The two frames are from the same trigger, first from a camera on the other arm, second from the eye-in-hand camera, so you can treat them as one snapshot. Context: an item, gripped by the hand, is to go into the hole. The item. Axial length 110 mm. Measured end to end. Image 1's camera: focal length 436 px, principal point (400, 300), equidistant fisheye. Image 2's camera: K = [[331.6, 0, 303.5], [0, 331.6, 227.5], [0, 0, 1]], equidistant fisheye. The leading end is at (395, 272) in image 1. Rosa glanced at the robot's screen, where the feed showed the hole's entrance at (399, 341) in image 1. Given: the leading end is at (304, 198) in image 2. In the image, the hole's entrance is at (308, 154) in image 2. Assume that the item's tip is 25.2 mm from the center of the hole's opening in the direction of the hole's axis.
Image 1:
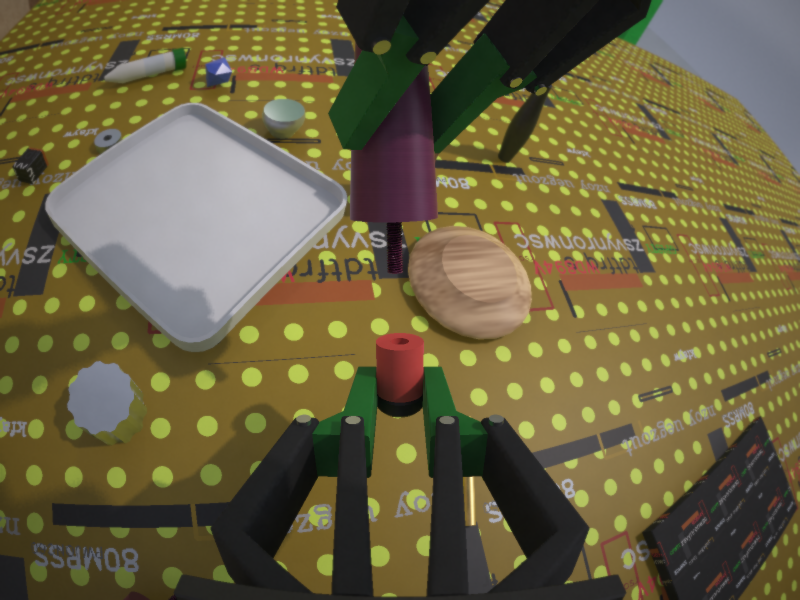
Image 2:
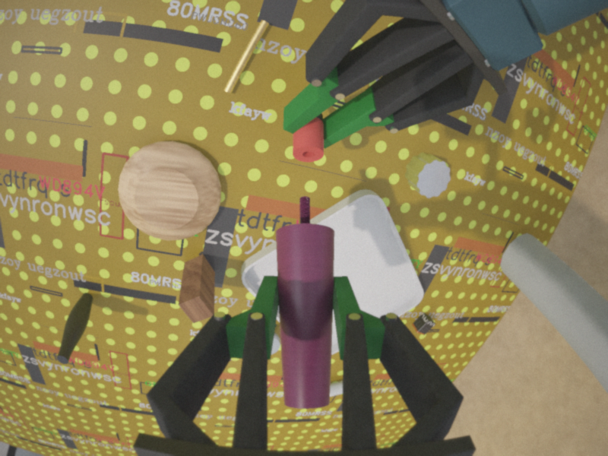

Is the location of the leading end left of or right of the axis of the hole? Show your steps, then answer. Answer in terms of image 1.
Leading end at (395, 272), hole at (399, 341)
Gap along the axis ≈ 25.2 mm
Pushed straight in, it lands at (395, 336)
Its miss has a component of 4.3 px left
Scale that way ≈ 2.64 px/mm
Offset = 4.3 / 2.64 = 1.6 mm
Final answer: left
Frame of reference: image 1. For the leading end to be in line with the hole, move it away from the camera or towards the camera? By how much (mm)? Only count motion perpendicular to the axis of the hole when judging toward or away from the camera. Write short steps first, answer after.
Image 1: leading end at (395, 272), hole at (399, 341)
Image 2: leading end at (304, 198), hole at (308, 154)
Let g be the gap along the axis, d the offset away from image 1's camera, and s the offset to the right in image 1
s ≈ -1.6 mm
In image 1 it looks 25.3 mm out along the axis: 0.93 g + 0.36 d = 25.3
In image 2 it looks -1.8 mm across the axis (right is positive): -0.63 d - 0.77 s = -1.8
Solving: g = 25.3 mm, d = 4.8 mm
Final answer: towards, 4.8 mm
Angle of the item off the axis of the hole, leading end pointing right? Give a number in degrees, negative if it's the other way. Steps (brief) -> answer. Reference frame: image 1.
Leading end at (395, 272)
50 mm back along its center line: (392, 134)
If it were straight, that would be at (394, 134)
The difference has a component of 2.0 px left
At about 2.84 px/mm, that's 2.0 / 2.84 = 0.7 mm
Its rear end leans asin(0.7 / 50) = 1° that way, so its leading end points right
Final answer: +1
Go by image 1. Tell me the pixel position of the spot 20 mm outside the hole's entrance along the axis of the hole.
(399, 289)
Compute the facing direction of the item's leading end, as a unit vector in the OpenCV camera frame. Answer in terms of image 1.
[0.02, 0.96, 0.28]
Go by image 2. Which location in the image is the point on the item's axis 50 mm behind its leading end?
(305, 288)
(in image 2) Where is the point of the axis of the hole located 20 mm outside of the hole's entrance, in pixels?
(308, 185)
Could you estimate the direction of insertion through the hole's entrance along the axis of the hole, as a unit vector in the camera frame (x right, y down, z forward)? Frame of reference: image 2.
[0.01, -0.95, 0.31]
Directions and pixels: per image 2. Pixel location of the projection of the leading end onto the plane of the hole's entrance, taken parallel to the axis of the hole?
(305, 158)
